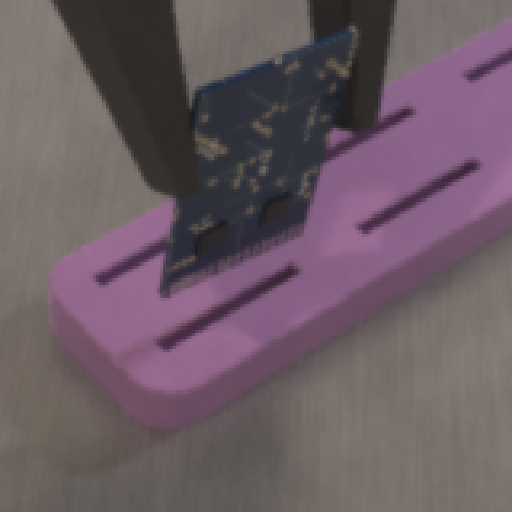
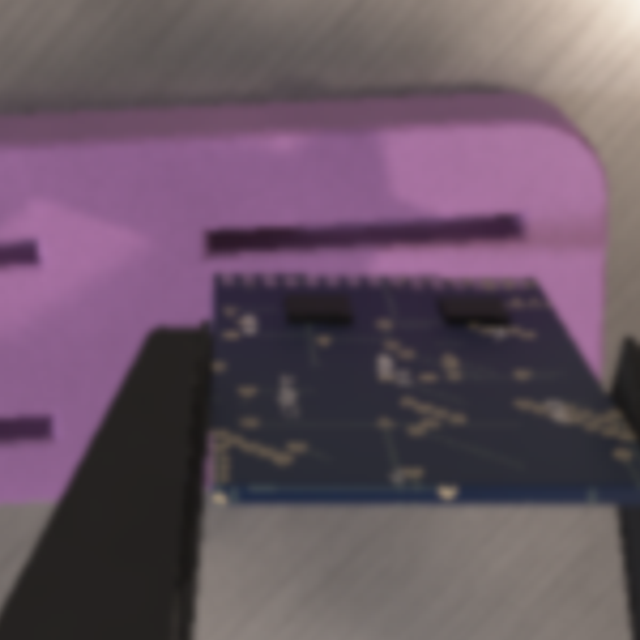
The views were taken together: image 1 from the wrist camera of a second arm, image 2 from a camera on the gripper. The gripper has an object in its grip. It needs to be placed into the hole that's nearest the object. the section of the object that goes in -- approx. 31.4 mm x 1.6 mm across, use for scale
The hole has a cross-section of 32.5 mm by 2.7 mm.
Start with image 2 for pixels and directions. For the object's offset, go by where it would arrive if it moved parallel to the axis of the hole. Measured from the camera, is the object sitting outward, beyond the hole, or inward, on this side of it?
Outward

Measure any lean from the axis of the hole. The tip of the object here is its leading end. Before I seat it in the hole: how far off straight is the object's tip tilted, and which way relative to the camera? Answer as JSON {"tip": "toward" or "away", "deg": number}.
{"tip": "away", "deg": 5.3}

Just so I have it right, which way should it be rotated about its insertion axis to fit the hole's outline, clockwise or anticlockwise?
Anticlockwise

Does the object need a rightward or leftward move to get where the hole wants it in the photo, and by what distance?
Rightward, 0.8 mm
